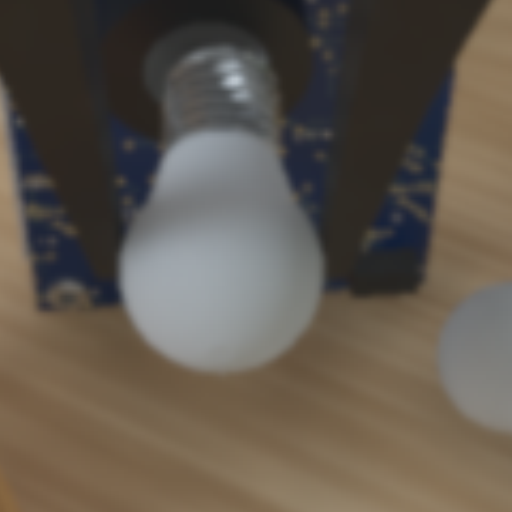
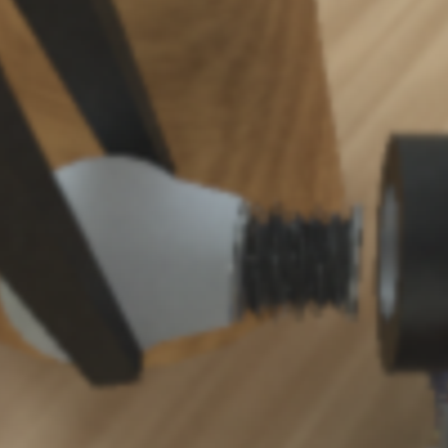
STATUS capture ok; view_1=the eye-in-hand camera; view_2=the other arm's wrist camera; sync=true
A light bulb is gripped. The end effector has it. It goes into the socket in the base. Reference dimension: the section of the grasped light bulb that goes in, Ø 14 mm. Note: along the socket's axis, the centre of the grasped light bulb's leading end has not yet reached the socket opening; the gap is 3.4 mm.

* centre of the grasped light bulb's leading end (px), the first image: [221, 84]
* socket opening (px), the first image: [205, 70]
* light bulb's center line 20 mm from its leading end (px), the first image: [221, 211]
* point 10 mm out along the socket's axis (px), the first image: [212, 126]
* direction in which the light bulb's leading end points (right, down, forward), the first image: [0.00, -0.79, 0.61]
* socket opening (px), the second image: [388, 251]
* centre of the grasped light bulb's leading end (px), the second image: [360, 262]
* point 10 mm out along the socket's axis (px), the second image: [301, 253]
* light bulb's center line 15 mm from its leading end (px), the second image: [227, 260]
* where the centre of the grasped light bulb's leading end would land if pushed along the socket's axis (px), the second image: [389, 261]
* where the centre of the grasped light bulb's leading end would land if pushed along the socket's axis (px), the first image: [219, 66]
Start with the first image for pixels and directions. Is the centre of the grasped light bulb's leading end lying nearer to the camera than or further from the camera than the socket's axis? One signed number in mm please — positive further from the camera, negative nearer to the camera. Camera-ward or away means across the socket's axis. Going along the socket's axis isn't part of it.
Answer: -0.3
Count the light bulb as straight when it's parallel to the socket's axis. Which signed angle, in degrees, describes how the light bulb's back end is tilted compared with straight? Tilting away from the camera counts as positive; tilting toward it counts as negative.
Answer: +3°
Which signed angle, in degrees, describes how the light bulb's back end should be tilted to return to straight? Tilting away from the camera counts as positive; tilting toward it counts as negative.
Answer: -3°
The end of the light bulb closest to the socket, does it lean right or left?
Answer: It leans right.
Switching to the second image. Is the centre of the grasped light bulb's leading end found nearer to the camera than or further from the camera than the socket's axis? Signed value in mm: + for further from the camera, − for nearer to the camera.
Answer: -1.4
